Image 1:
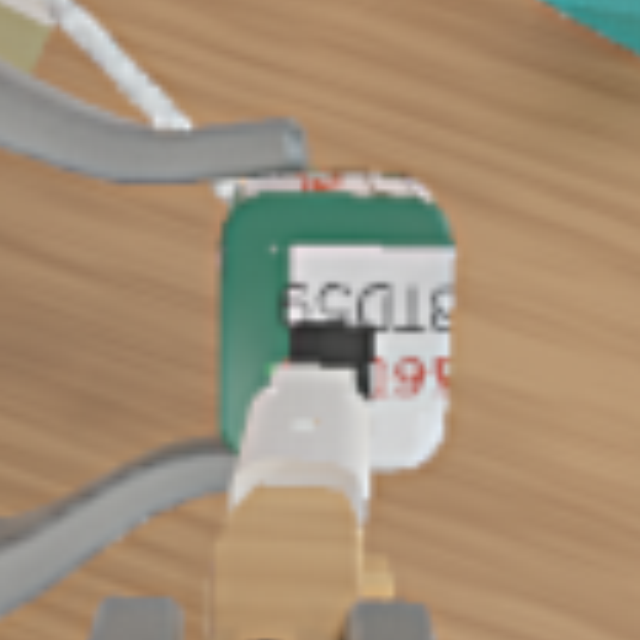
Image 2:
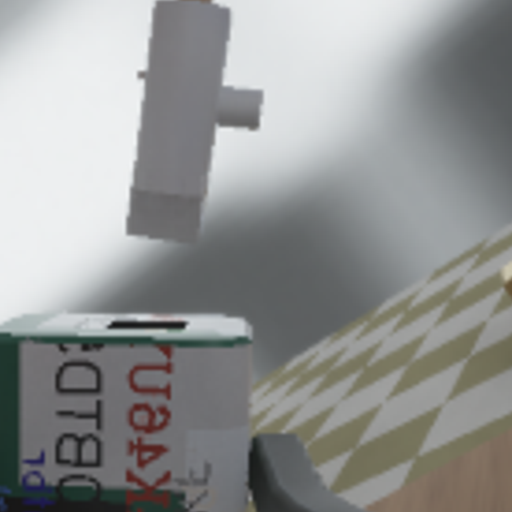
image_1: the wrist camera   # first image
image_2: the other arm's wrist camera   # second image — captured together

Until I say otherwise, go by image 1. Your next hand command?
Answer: Swing the grasped object's rear end 4 deg to the right and 7 deg toward the top of the picture, pivoting on its tip. Move the grasped object 2.6 mm to the right and 2.1 mm toward the top of the picture. Then push it straight in.
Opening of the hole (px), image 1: (331, 362)
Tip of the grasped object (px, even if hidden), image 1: (312, 402)
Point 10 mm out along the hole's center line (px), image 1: (334, 381)
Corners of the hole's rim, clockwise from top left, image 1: (290, 320), (375, 322), (371, 404), (288, 402)
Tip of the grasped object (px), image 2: (163, 236)
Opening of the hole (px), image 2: (147, 324)
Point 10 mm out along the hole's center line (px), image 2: (148, 250)
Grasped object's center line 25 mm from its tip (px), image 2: (190, 33)
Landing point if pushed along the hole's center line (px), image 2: (162, 327)
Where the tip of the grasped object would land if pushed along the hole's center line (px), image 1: (310, 379)
